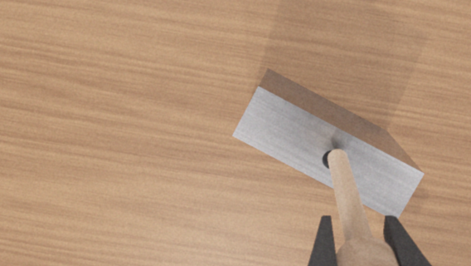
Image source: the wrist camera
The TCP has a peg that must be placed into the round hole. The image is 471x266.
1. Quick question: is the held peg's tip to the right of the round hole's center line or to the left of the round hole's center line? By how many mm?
Right, 2.0 mm

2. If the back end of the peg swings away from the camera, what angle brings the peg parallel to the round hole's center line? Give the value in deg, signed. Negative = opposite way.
-7

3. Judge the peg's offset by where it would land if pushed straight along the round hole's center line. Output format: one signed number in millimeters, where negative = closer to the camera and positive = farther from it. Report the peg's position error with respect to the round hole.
-1.9

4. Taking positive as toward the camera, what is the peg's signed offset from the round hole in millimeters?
+1.9 mm
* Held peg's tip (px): [337, 158]
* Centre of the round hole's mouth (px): [331, 159]
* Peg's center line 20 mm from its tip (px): [346, 193]
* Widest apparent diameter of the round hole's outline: 20 px
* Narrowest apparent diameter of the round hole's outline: 19 px
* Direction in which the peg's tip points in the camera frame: [0.01, -0.21, 0.98]
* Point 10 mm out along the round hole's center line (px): [335, 171]
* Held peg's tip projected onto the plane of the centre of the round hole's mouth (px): [335, 153]
